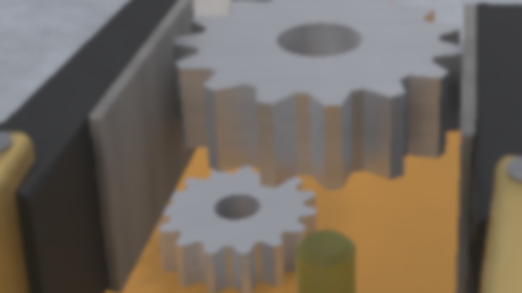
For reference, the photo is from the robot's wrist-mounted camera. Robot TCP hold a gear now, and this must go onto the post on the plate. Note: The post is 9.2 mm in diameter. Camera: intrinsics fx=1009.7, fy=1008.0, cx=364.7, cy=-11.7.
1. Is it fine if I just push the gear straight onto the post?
Yes. It's lined up and straight, so push it straight on.

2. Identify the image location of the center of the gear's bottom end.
(321, 114)

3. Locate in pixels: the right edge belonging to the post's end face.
(348, 242)

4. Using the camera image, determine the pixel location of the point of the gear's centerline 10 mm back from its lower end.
(319, 50)

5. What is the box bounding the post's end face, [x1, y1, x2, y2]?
[302, 229, 348, 256]

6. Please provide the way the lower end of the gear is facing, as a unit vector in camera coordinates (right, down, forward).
[0.00, 0.94, 0.35]

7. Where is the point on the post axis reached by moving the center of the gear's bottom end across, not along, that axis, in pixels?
(322, 112)

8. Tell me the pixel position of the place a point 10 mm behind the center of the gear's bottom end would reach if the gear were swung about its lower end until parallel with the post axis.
(319, 50)

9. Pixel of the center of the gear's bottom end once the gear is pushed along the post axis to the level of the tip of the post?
(323, 245)

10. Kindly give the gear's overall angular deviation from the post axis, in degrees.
0.2
